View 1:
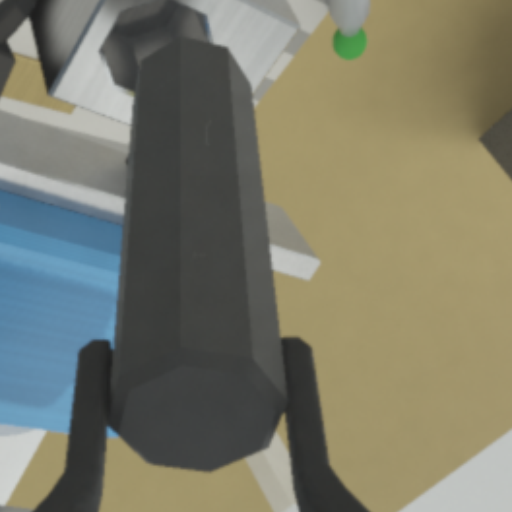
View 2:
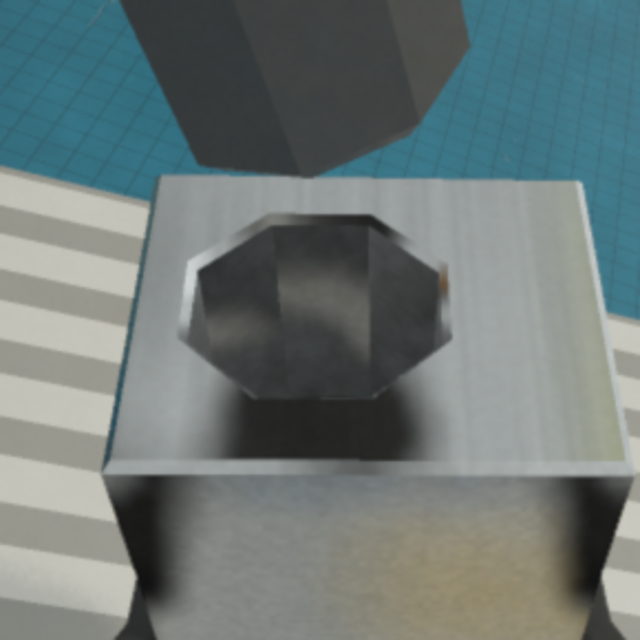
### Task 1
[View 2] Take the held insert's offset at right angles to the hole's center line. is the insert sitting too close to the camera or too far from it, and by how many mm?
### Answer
too far from the camera, 2.8 mm
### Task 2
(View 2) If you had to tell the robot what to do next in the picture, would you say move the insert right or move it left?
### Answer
I'd say move it left.
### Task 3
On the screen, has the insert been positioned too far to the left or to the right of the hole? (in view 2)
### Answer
It has been positioned too far to the right.
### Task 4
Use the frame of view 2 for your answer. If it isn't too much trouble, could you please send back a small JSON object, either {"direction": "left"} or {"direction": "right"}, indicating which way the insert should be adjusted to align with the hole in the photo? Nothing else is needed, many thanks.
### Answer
{"direction": "left"}
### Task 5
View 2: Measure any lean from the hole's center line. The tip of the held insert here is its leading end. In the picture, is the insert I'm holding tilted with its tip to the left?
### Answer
No
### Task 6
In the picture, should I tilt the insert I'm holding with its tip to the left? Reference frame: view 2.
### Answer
Yes
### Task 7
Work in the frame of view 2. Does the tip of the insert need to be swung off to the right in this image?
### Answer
No.
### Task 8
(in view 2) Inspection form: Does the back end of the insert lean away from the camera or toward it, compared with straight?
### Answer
The back end leans 2° away from the camera.
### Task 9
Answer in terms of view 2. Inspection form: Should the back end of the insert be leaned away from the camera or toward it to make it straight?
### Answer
The back end should be leaned 2° toward the camera.
